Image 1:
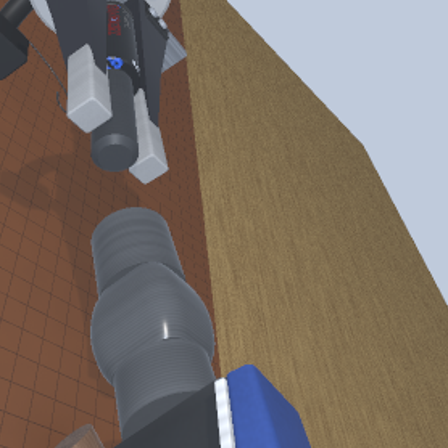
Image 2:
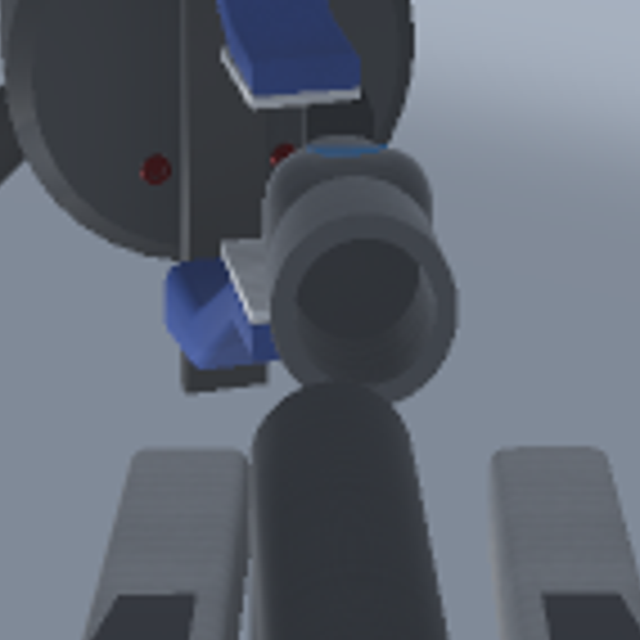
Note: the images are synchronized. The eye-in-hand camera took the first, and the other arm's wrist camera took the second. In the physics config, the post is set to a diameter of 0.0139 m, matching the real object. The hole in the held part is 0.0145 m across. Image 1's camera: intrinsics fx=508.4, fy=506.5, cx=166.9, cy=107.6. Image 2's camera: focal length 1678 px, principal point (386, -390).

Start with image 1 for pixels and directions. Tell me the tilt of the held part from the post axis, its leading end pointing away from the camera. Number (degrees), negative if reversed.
4.7

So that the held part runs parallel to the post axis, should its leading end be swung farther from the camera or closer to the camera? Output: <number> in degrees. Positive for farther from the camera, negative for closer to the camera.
-4.7

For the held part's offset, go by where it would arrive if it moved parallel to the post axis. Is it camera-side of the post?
No.

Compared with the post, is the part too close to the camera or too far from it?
Too far

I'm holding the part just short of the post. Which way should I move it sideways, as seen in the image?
Left.
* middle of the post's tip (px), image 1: (115, 157)
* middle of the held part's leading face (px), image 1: (130, 237)
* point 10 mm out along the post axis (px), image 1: (116, 180)
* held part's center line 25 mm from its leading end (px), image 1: (149, 320)
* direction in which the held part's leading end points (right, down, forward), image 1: [-0.22, -0.47, 0.86]
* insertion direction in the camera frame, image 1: [-0.11, -0.55, 0.83]
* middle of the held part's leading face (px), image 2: (364, 311)
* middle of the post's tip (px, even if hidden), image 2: (330, 450)
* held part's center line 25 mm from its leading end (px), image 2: (350, 249)
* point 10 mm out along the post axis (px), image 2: (324, 393)
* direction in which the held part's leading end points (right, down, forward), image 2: [0.08, -0.12, -0.99]
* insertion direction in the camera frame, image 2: [0.08, 0.02, -1.00]
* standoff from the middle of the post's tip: 27 mm
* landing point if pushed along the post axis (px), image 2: (386, 449)
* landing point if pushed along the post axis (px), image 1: (126, 167)

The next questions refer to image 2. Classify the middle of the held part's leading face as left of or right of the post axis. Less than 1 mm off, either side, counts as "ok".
right

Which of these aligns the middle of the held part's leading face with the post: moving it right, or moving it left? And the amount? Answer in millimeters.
5 mm left
